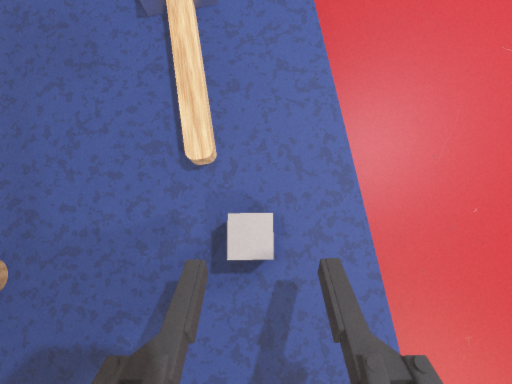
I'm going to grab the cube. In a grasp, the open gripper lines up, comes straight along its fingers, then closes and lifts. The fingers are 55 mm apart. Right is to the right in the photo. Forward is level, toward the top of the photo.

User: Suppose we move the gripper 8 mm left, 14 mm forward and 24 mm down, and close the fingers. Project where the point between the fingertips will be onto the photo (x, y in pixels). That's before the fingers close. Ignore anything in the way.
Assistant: (249, 236)

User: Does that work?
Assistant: Yes.

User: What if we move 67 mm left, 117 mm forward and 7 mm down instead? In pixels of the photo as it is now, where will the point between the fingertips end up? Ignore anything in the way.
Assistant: (152, 65)
